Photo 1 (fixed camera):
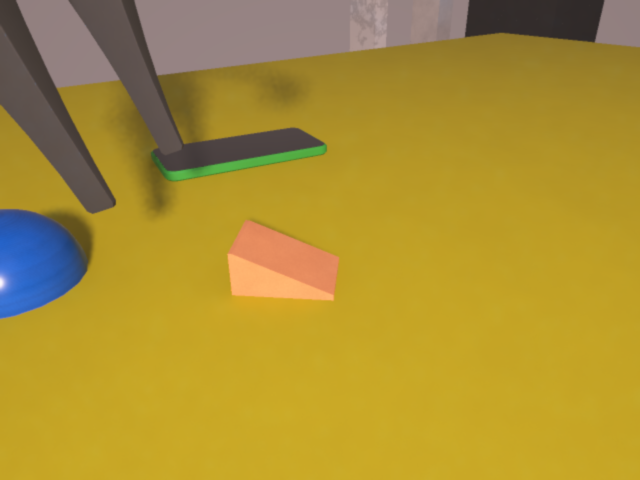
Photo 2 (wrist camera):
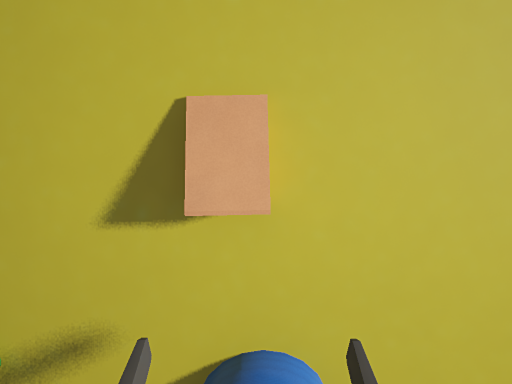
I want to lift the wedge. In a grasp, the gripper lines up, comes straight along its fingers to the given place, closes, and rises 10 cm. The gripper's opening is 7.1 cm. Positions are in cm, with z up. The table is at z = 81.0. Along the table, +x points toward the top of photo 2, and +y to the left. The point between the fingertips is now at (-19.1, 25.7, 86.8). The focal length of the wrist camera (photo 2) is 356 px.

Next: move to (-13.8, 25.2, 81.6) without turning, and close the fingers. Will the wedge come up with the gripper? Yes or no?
Yes

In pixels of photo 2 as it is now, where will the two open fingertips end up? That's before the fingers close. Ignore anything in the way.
(184, 177) and (335, 179)
